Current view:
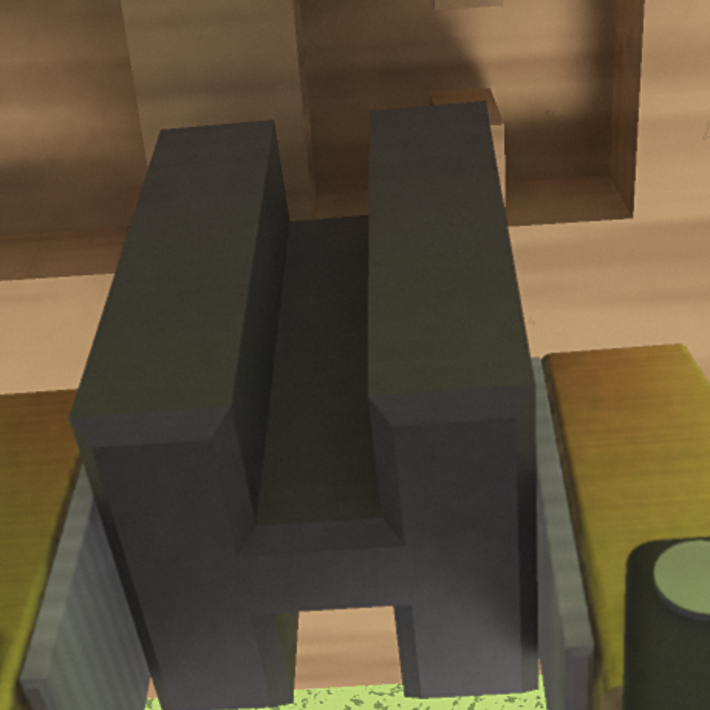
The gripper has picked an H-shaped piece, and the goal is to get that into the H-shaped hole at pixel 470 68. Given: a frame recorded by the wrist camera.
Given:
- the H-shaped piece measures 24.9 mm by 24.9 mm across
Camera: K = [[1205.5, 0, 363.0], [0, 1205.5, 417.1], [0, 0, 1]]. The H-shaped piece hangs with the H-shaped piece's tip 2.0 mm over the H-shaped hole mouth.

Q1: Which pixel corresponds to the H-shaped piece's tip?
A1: [340, 249]

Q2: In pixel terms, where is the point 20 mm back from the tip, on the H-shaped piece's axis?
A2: [333, 395]

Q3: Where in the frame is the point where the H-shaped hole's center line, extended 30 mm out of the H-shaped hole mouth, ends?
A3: [518, 205]

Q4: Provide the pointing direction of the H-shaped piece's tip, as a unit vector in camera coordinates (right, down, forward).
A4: [0.01, -0.62, 0.78]

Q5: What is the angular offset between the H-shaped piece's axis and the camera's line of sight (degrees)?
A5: 30.5

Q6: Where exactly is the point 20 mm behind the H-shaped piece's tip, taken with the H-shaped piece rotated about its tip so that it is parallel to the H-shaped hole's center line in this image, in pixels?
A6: [339, 362]

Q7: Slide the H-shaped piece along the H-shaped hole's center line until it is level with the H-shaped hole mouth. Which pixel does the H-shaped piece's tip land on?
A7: [340, 239]

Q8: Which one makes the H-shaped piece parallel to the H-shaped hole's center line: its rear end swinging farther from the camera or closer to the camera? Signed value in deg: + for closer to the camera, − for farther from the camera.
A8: 7.6

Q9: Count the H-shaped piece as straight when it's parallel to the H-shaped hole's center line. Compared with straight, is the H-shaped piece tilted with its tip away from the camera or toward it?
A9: It's tilted with its tip toward the camera.

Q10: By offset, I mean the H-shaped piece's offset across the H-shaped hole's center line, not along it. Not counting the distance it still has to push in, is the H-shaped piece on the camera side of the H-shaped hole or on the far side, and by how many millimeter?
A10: On the far side, 12.7 mm.

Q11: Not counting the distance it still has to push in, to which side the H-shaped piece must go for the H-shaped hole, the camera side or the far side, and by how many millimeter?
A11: To the camera side, 12.7 mm.

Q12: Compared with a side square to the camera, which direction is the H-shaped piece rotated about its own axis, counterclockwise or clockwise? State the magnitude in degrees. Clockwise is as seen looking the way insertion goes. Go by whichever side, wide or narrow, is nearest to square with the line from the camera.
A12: 8.4° counterclockwise

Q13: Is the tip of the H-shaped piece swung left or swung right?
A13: It's swung right.

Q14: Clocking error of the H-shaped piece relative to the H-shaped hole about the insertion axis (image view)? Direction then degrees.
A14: CCW 1.9 deg

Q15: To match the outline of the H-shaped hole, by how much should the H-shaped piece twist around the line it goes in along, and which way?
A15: Clockwise, 1.9°.
